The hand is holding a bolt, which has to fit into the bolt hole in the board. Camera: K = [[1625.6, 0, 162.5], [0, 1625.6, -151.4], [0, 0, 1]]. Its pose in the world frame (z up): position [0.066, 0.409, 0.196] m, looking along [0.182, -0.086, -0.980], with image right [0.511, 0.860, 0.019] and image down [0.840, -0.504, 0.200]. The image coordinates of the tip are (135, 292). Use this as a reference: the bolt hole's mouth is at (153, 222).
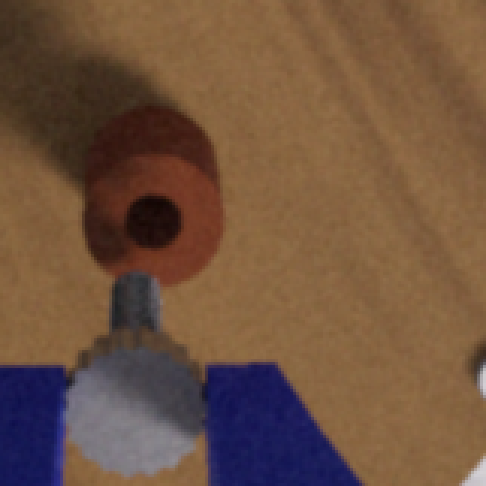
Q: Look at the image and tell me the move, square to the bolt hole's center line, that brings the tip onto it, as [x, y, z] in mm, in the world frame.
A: [-3.2, 4.0, 0.0]
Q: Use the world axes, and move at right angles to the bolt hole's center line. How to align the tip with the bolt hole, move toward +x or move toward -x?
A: -x
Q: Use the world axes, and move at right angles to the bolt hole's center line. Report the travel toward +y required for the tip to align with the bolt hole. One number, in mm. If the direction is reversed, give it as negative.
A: 4.0
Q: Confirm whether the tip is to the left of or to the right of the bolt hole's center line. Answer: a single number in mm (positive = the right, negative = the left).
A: -1.9
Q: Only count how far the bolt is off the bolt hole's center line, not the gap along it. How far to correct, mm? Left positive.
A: -1.9 mm
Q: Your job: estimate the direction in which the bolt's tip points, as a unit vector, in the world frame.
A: [0.00, 0.00, -1.00]
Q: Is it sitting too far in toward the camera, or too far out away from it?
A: Too far out away from it
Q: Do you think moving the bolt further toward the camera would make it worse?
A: No
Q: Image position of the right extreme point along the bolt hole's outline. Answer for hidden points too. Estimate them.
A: (183, 221)
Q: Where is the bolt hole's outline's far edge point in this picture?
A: (153, 249)
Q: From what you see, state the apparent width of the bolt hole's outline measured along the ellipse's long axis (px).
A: 59 px
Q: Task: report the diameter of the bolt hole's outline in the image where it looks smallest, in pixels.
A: 55 px
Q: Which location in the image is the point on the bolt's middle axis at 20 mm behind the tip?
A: (135, 403)
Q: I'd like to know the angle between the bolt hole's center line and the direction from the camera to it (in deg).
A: 24 degrees
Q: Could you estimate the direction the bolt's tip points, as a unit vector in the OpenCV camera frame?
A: [-0.02, -0.20, 0.98]
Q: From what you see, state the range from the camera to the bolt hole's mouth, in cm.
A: 16.5 cm
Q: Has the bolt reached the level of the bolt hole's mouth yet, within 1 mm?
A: No
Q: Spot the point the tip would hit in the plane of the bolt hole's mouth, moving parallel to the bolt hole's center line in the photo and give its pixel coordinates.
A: (135, 267)
